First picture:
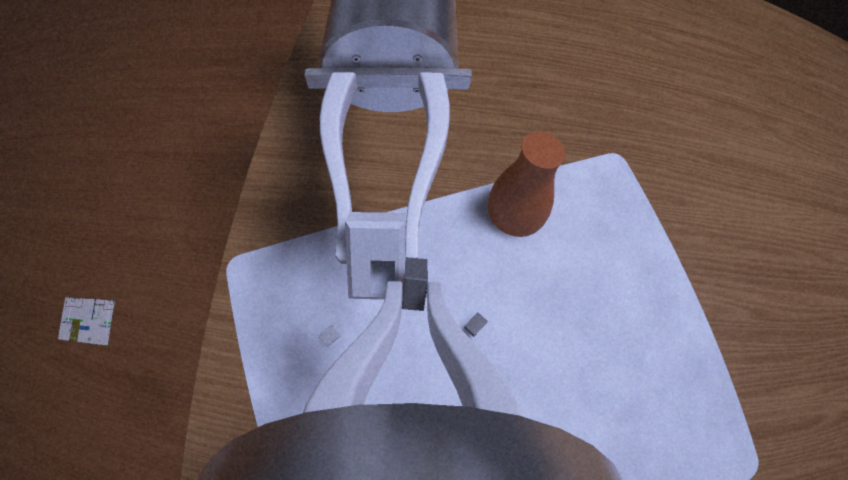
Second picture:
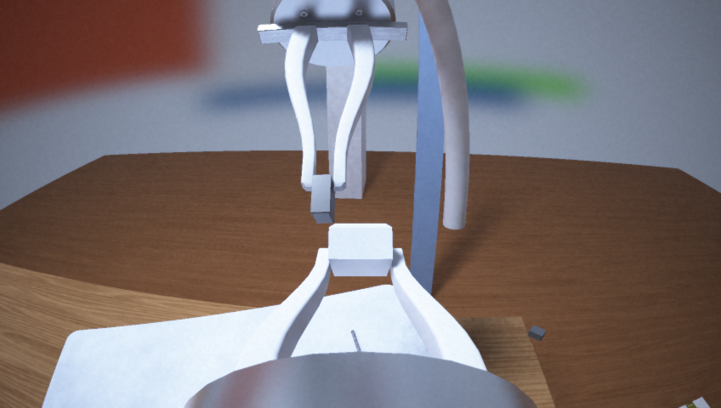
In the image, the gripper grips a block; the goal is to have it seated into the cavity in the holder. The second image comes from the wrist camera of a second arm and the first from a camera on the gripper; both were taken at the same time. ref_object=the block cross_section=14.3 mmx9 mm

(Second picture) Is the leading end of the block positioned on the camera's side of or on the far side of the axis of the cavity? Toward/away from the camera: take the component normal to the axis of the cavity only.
camera's side

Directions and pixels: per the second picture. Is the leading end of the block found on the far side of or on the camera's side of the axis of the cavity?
camera's side

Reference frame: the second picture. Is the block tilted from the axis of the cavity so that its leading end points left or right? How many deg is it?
0°

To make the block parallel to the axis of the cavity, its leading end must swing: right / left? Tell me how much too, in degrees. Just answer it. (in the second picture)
0°

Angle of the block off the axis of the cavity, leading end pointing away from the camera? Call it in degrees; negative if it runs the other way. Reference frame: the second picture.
-1

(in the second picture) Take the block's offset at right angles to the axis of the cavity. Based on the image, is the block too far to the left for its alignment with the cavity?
Yes

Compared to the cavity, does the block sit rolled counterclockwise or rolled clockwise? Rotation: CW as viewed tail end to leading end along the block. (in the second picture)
clockwise

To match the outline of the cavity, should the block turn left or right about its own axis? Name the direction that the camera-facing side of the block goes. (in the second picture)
right
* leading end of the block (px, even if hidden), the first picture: (414, 272)
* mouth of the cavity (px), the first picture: (382, 277)
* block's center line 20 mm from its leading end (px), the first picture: (414, 295)
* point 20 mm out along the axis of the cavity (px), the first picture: (379, 297)
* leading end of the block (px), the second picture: (322, 218)
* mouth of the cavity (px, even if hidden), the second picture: (353, 238)
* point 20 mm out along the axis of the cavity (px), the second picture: (353, 200)
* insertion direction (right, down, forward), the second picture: [0.00, 0.93, -0.36]
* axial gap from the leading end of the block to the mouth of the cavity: 8.2 mm
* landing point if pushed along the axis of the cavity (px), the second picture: (322, 235)
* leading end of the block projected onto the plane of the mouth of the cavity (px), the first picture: (415, 265)

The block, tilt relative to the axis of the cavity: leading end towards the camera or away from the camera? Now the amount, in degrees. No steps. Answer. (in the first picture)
towards, 1°

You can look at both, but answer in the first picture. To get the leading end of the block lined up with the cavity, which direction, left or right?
left

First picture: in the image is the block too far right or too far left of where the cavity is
too far right
